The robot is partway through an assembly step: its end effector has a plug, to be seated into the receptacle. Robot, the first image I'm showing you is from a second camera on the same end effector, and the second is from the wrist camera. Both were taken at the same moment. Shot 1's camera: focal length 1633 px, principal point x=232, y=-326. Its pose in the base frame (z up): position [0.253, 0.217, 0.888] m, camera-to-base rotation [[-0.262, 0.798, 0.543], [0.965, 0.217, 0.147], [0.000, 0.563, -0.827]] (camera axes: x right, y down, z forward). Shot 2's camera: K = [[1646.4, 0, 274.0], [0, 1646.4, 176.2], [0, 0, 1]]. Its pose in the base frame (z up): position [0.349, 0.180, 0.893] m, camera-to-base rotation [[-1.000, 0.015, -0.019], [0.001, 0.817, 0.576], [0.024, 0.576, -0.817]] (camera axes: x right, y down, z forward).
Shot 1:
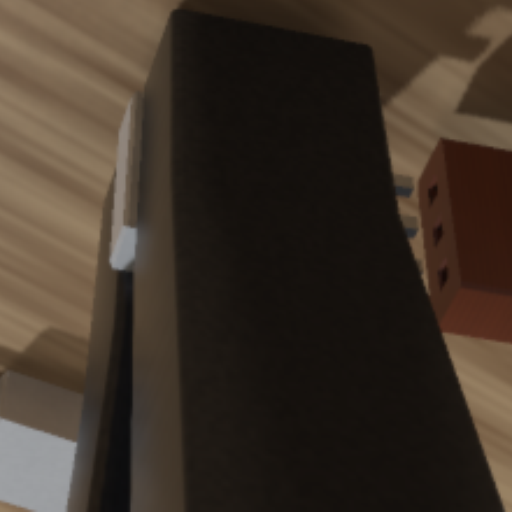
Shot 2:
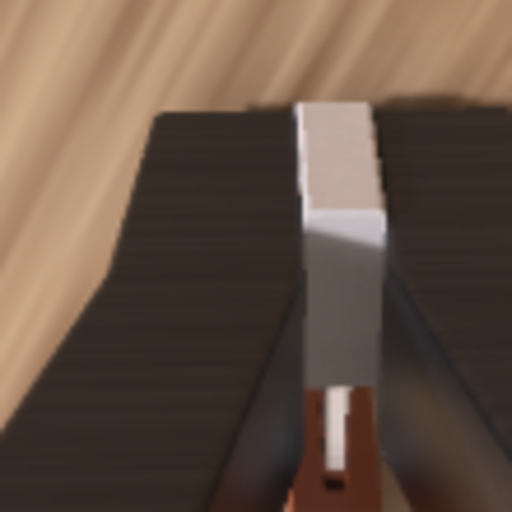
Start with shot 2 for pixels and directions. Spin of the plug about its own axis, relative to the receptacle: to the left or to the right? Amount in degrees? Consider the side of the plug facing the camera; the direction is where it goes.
0°
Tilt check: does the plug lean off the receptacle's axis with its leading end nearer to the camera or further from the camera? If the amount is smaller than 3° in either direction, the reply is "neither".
neither
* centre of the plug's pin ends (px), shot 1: x=415, y=228
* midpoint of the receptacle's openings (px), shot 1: x=437, y=231
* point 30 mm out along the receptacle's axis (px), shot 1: x=21, y=158
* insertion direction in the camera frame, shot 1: [0.97, 0.22, 0.15]
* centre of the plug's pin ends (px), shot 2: x=332, y=424
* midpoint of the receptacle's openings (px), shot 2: x=332, y=443
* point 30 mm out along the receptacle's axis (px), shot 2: x=343, y=49
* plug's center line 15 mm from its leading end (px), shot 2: x=336, y=241
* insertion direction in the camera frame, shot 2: [0.00, 0.82, 0.58]
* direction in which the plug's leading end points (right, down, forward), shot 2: [0.00, 0.82, 0.58]
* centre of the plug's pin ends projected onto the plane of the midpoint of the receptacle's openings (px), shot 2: x=331, y=442
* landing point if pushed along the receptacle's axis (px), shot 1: x=437, y=231
